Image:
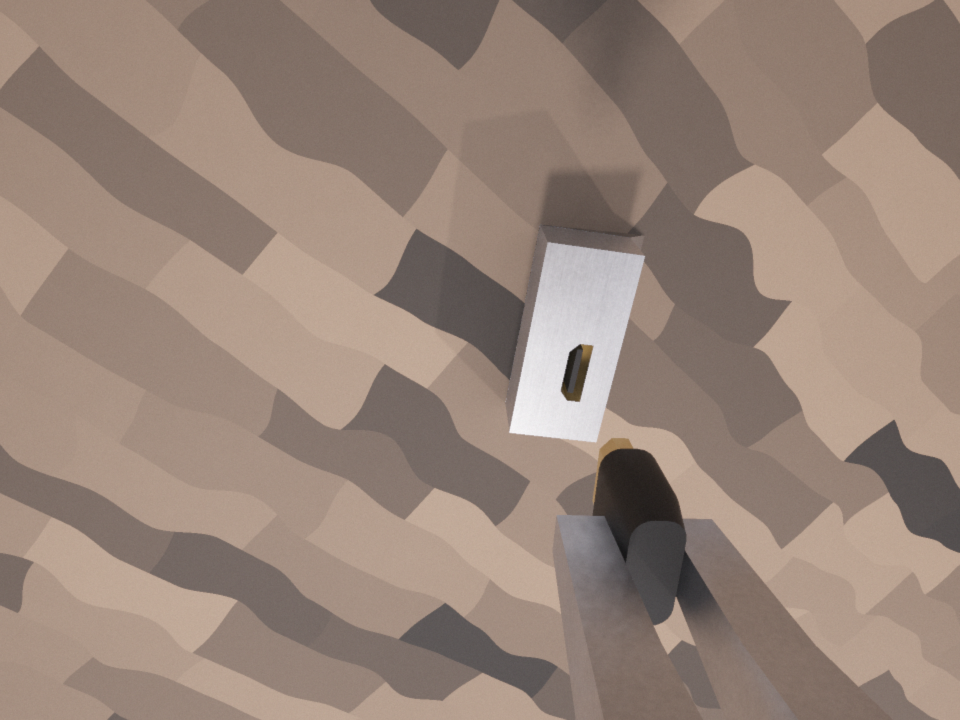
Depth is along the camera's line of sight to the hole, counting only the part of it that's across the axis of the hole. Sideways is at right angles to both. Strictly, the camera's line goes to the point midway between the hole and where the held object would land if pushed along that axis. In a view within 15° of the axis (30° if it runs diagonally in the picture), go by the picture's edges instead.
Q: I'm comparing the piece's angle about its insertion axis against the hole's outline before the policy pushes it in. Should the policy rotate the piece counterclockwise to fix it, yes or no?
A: No.

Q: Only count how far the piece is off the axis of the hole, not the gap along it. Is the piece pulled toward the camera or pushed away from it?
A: pulled

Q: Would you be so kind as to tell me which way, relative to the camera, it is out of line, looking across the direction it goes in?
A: Toward the camera

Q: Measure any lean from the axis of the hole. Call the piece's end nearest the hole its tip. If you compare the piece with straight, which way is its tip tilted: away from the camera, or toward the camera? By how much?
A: Away from the camera, 5 degrees

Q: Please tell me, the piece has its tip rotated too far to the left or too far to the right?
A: Too far to the left.
